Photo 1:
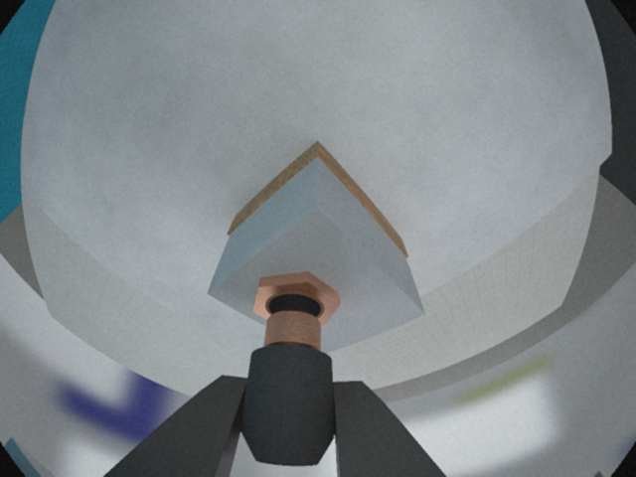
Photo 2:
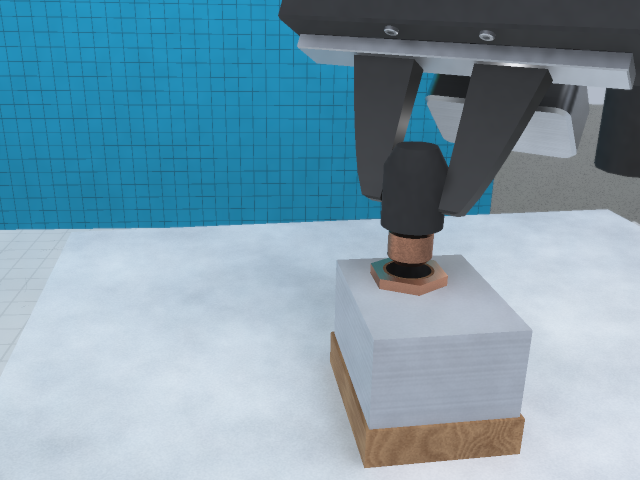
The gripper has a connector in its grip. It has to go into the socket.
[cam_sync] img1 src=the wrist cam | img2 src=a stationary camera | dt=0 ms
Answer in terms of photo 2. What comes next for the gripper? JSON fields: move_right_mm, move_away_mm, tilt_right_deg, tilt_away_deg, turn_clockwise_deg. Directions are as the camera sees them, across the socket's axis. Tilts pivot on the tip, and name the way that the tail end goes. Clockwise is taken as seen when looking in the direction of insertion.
{"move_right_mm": 0.0, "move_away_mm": 0.1, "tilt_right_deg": 0, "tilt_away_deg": 0, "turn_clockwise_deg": 0}
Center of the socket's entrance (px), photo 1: [294, 309]
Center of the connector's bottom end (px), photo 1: [294, 318]
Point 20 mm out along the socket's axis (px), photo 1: [290, 370]
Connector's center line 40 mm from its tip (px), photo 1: [287, 454]
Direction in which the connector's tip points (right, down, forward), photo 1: [0.00, -0.65, 0.76]
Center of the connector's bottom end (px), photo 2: [409, 261]
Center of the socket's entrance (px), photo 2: [408, 269]
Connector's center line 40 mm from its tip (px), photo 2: [417, 152]
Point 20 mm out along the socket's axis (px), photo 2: [412, 217]
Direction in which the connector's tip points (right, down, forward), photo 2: [-0.02, 0.94, 0.35]
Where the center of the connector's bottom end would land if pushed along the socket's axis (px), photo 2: [408, 269]
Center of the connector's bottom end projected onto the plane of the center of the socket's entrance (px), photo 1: [294, 309]
